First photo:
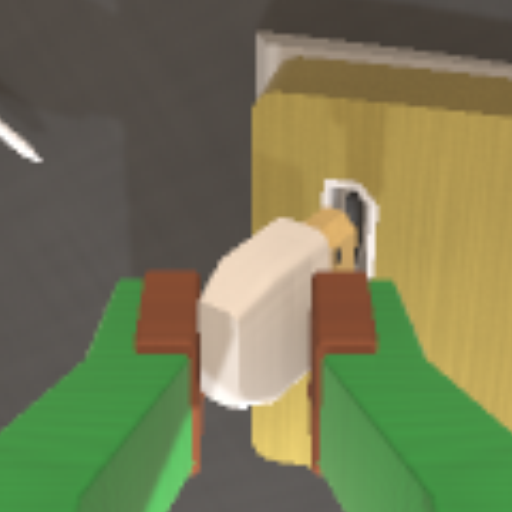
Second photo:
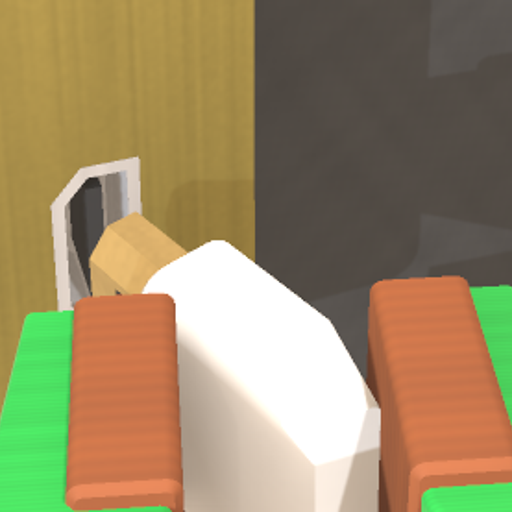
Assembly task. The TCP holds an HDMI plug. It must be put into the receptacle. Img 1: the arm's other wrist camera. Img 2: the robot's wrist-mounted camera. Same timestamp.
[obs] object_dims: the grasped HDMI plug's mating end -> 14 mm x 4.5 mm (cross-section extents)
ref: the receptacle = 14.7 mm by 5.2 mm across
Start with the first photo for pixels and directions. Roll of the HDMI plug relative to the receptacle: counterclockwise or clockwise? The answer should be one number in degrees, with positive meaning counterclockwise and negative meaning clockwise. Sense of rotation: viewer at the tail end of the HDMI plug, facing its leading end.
0

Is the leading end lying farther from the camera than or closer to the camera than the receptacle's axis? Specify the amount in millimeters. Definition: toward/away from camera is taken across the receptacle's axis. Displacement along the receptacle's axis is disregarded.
0 mm

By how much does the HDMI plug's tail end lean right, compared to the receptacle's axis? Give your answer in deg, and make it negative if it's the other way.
-21

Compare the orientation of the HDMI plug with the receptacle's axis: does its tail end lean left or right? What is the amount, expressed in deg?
21 degrees left

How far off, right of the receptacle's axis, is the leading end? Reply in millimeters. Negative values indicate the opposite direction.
0

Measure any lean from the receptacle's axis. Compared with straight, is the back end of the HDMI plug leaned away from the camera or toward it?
Away from the camera

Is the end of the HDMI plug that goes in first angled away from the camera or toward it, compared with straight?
toward

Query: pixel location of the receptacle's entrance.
(348, 237)

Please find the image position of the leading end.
(340, 256)

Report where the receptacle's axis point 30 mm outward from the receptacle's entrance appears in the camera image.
(302, 365)

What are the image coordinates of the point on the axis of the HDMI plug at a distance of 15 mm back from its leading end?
(274, 310)

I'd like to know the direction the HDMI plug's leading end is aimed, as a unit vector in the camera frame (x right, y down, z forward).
[0.58, -0.47, 0.67]

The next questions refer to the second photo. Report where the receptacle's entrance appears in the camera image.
(98, 250)

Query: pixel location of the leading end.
(115, 295)

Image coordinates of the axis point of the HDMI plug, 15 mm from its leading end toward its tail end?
(238, 404)

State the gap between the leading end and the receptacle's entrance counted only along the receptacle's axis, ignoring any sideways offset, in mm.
5

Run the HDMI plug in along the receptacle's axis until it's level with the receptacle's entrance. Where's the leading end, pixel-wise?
(99, 251)

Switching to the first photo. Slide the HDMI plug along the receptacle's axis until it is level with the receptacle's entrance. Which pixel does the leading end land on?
(348, 236)
